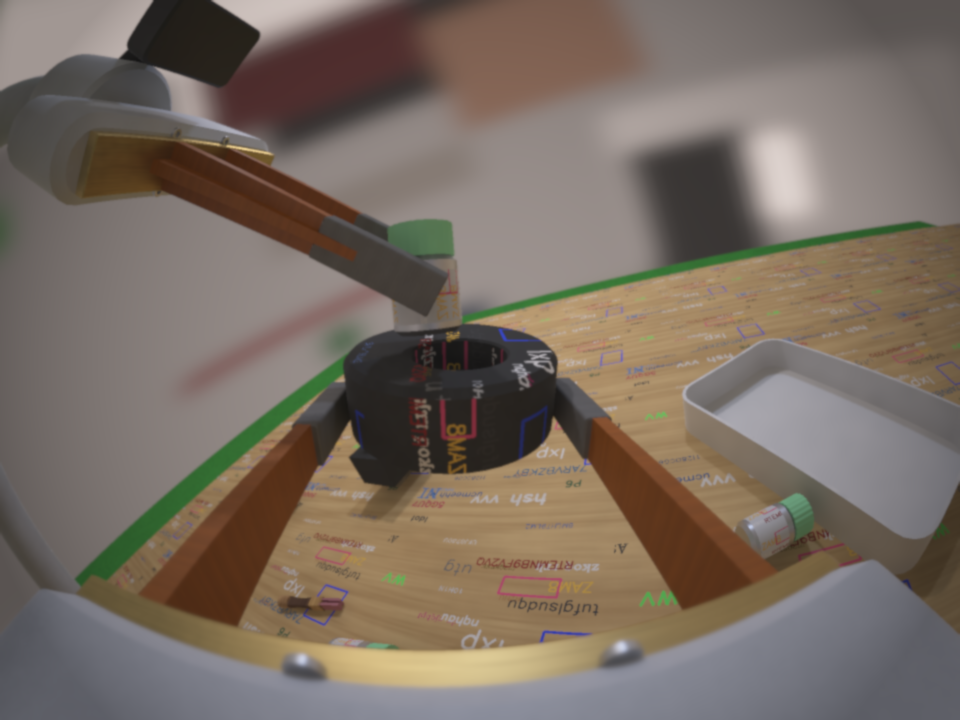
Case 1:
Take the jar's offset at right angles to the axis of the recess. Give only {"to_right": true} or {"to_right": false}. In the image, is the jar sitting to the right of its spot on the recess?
{"to_right": false}
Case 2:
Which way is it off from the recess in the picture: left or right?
Left
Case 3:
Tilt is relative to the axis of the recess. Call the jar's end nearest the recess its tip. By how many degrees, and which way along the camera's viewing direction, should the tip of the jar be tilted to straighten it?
10° away from the camera
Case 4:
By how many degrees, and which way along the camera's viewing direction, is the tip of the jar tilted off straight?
10° toward the camera
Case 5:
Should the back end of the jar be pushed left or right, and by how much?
Right, 4°
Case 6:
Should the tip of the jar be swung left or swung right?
It should be swung left.
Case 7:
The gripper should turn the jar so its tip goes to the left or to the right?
So the tip goes to the left.
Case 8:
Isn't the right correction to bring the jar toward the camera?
Yes
